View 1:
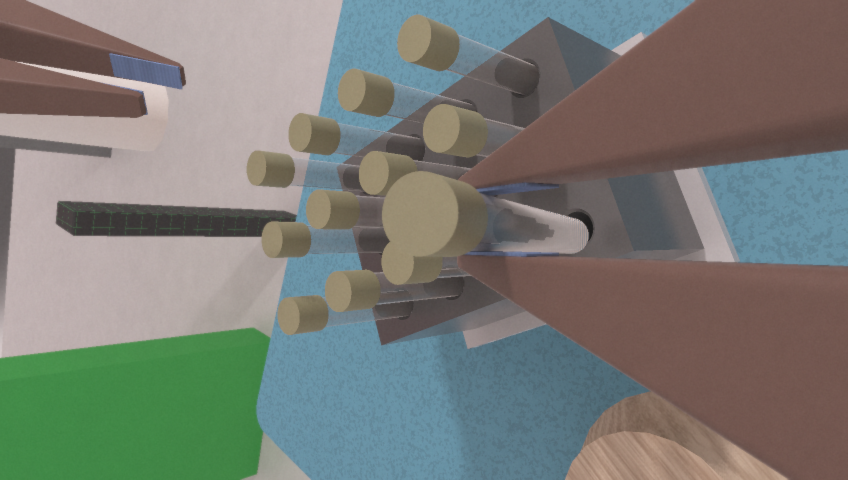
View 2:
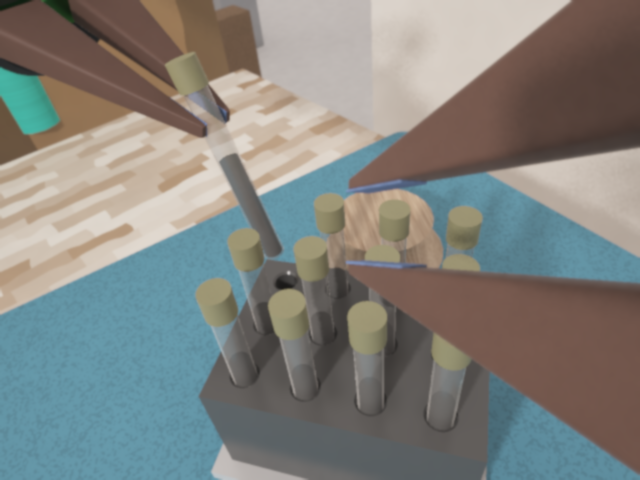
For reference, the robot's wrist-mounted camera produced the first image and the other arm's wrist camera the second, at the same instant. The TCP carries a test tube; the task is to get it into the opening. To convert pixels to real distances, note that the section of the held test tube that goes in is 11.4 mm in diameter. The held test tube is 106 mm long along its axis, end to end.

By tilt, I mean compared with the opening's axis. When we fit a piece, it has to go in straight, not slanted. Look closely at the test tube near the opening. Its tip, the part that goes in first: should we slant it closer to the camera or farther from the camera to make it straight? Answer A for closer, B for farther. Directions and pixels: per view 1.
A

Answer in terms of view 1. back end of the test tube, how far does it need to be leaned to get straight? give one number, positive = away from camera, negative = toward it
+16°

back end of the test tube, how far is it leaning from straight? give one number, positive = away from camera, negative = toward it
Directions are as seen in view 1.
-16°

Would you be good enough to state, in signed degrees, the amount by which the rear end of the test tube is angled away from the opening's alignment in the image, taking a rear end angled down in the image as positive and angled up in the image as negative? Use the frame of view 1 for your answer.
-2°

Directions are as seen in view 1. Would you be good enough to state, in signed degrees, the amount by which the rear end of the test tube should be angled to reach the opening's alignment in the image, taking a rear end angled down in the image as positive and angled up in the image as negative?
+2°

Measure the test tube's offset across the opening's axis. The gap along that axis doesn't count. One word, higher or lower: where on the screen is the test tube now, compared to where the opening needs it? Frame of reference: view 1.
lower

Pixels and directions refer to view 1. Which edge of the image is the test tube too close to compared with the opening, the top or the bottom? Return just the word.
bottom

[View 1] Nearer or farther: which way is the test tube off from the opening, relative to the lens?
Nearer

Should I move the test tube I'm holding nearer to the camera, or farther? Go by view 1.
I should move it farther.
